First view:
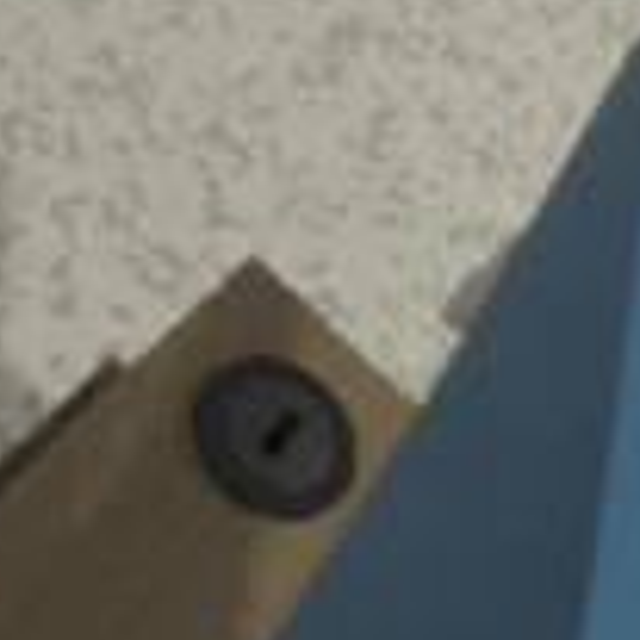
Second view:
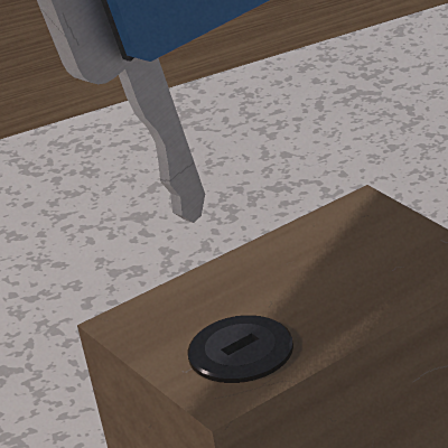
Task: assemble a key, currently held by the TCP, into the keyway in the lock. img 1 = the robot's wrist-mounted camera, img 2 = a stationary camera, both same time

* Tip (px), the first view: [450, 320]
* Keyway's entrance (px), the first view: [281, 434]
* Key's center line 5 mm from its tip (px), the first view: [481, 292]
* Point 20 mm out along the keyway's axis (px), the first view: [374, 367]
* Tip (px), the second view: [192, 217]
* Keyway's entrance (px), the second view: [240, 344]
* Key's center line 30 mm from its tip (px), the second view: [139, 70]
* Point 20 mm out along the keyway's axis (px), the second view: [224, 252]
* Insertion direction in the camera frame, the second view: [0.01, 0.80, 0.60]
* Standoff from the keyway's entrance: 28.3 mm
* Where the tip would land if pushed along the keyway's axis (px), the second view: [216, 350]
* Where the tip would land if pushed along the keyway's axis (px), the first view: [311, 420]
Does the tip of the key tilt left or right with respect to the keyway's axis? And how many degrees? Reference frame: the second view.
Right, 7°
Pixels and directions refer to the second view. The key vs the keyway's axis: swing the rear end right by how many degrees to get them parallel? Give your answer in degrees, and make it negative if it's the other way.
7
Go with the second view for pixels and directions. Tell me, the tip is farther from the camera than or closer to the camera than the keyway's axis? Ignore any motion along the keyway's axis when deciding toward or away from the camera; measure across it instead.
Closer
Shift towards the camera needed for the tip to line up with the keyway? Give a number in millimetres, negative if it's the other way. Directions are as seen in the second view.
-0.7
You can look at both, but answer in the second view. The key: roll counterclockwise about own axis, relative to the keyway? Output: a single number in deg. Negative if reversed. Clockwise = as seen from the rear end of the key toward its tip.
14
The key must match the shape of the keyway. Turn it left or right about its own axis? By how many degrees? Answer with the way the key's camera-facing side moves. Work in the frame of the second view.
Left, 14°
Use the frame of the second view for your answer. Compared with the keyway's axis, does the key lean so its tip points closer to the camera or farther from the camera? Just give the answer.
Farther
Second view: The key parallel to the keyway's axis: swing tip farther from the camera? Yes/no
No
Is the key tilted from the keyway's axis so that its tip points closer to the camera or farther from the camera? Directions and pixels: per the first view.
Closer
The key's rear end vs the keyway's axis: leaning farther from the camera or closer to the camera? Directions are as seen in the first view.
Farther
